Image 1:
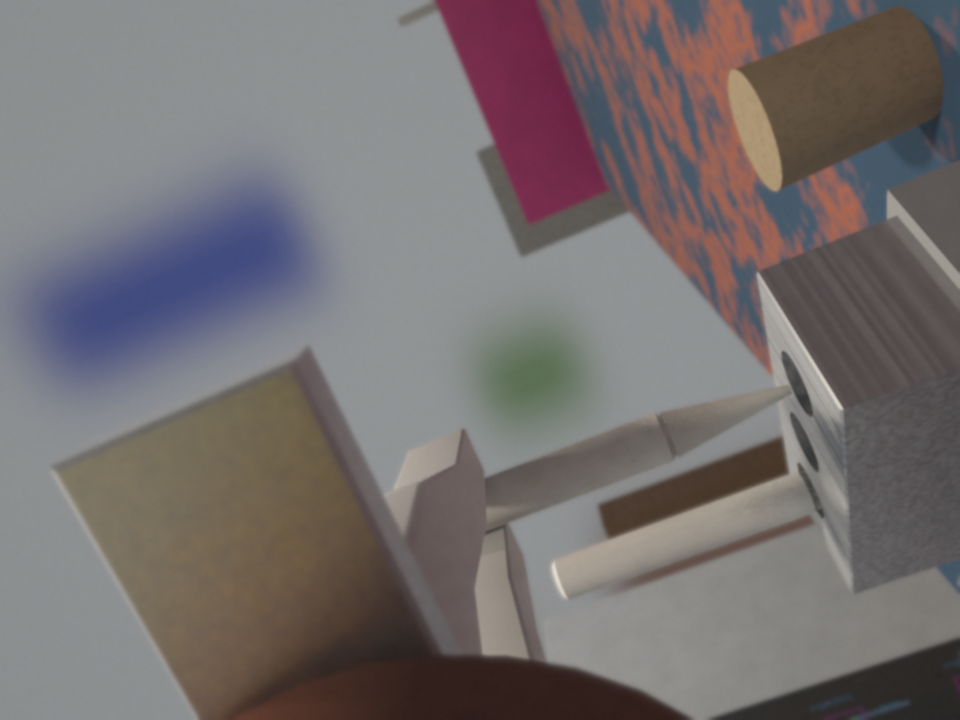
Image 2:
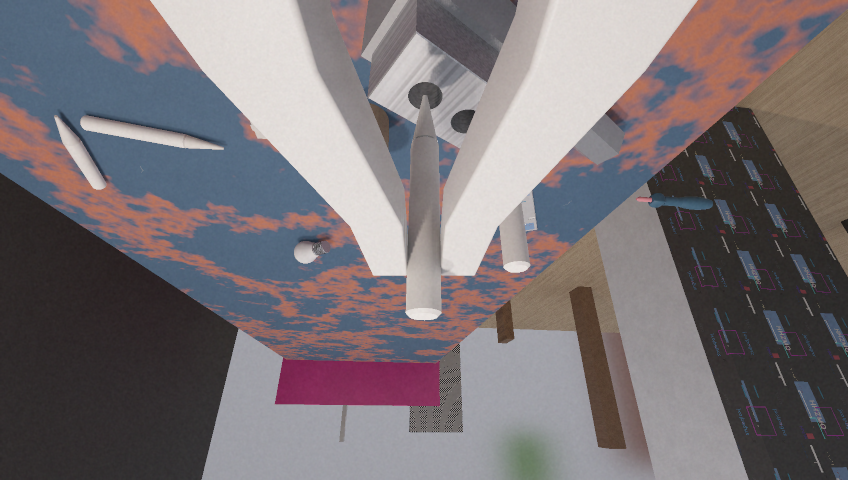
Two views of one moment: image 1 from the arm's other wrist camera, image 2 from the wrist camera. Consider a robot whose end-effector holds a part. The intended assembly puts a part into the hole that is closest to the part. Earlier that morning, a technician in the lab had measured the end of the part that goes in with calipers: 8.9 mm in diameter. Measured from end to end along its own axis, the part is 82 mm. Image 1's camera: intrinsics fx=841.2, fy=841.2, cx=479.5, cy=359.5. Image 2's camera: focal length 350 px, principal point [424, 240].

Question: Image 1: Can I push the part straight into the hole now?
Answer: Yes. It's lined up and straight, so push it straight in.
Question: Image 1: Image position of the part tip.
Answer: [789, 389]
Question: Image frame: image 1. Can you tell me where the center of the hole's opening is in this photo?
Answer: [796, 383]
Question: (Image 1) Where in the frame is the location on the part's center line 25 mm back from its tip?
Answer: [657, 439]
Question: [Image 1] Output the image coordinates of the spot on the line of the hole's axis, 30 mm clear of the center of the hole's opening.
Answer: [640, 443]
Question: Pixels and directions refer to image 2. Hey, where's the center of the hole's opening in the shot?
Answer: [425, 96]
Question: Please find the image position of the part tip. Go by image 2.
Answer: [425, 96]
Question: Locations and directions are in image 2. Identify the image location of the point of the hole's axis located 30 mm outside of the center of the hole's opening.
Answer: [424, 159]
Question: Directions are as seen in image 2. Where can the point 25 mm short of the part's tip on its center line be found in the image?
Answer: [424, 149]
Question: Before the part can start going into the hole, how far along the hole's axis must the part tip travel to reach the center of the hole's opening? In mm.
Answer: 2 mm
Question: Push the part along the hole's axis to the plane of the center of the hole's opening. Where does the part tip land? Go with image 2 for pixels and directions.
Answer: [425, 93]
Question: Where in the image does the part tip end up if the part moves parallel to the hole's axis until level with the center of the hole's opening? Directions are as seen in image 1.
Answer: [799, 385]
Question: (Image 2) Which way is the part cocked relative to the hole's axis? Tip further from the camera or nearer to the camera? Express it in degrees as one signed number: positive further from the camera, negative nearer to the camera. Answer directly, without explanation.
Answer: 0
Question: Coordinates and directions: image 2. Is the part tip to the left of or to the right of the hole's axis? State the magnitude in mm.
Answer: 0 mm
